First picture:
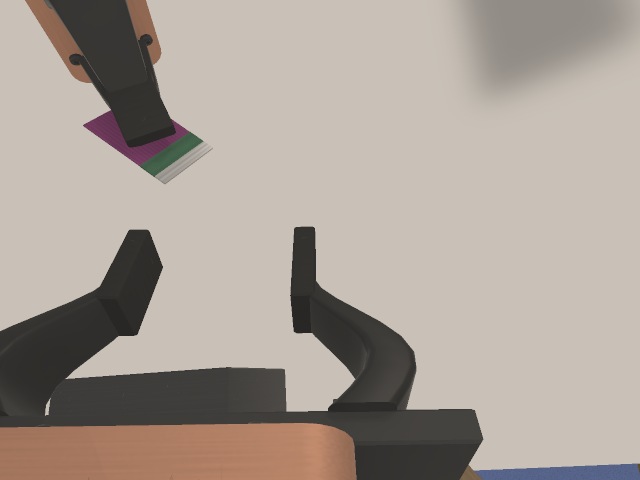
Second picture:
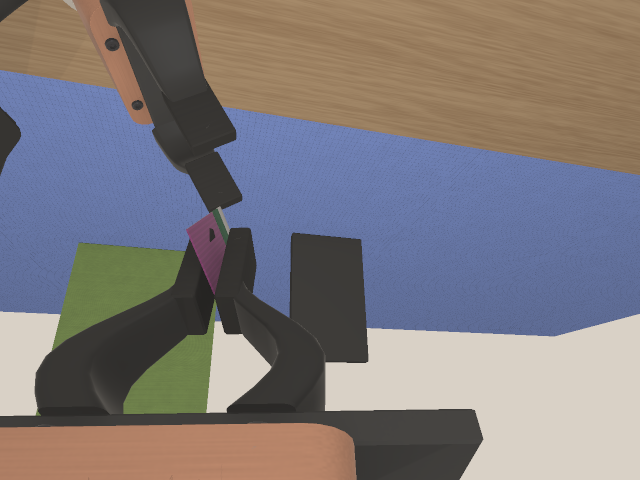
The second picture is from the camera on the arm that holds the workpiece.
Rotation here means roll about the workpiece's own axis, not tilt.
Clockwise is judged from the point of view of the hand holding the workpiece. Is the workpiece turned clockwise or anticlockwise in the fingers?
anticlockwise
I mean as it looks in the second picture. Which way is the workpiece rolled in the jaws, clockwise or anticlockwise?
anticlockwise
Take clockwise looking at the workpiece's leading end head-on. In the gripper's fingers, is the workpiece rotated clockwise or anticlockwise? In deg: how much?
clockwise, 18.1 deg
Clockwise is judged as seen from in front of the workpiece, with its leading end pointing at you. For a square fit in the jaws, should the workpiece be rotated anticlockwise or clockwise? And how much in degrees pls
anticlockwise, 18.1 deg
